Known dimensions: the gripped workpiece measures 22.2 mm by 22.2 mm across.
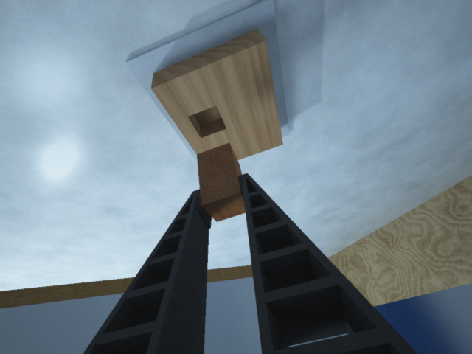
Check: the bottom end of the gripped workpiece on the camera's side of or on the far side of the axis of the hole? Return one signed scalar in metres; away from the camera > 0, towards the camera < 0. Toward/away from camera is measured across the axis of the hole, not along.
-0.0079

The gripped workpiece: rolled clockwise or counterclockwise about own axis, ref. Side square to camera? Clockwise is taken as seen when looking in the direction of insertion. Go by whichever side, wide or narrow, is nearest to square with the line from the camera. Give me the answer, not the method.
Counterclockwise

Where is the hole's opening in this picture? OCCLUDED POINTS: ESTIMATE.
(208, 122)

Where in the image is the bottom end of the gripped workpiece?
(219, 159)

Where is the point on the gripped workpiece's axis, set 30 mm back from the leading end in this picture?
(225, 196)

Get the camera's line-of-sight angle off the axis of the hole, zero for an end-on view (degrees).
37°

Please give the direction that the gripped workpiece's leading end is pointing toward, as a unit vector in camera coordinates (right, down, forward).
[-0.18, -0.77, 0.61]

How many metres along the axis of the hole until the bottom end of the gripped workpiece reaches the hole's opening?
0.0515 m

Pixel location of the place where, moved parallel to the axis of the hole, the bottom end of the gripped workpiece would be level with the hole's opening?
(211, 114)

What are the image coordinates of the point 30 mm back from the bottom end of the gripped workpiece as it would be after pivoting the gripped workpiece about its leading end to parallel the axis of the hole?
(225, 196)
